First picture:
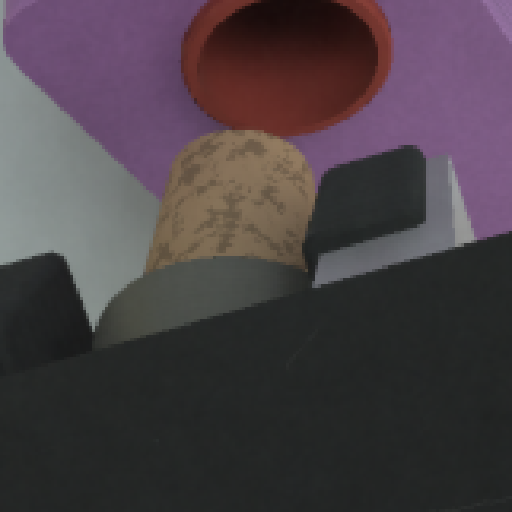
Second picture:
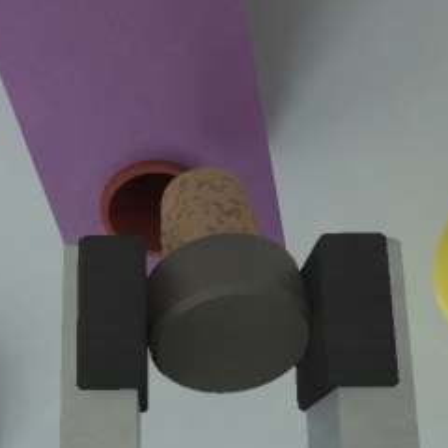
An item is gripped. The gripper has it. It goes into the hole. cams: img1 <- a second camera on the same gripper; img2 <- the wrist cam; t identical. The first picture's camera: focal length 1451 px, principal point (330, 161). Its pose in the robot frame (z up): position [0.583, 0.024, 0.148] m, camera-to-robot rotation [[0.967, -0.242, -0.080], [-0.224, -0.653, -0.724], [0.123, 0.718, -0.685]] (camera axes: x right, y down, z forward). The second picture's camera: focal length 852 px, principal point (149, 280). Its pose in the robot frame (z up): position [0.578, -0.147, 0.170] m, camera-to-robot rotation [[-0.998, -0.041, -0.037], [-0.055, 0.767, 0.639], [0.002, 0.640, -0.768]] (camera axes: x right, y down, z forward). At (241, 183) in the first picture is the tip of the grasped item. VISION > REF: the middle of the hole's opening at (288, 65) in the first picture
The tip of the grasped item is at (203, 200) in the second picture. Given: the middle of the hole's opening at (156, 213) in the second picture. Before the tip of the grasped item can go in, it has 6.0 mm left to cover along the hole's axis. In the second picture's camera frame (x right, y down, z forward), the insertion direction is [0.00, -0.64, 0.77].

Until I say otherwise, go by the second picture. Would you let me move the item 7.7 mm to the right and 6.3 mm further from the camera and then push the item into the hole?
Not yet. That move goes the wrong way. Tilt the item's rear end 5° to the left and 6° nearer to the camera, pivoting on its tip. Shift the item 7.7 mm to the left and 6.3 mm further from the camera. Then slide it straight in.

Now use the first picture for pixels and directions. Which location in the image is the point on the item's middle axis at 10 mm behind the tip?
(237, 262)

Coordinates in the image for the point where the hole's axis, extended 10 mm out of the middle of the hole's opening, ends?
(300, 143)

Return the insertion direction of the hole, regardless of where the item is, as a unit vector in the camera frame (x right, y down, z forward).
[-0.12, -0.72, 0.69]

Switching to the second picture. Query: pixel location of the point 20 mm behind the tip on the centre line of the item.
(222, 291)

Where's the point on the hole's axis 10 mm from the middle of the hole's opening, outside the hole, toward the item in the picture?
(156, 249)

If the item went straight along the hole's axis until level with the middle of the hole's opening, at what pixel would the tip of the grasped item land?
(201, 179)

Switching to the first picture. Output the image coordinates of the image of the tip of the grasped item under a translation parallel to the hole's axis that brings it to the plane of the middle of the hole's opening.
(235, 136)

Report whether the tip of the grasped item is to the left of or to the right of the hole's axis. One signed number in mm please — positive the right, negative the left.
-5.6

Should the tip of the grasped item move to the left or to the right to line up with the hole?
right

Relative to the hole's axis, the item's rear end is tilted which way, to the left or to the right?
left

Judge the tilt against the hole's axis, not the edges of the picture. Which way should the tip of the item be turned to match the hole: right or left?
Left
